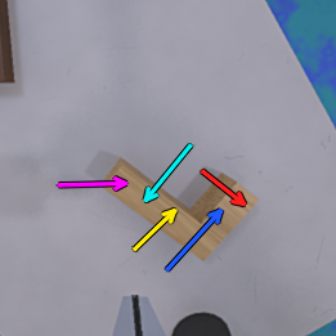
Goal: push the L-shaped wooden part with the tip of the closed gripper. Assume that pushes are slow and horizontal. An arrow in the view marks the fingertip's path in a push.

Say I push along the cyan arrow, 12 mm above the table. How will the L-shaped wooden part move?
It slides, and turns counterclockwise by about 30° (seen from above).
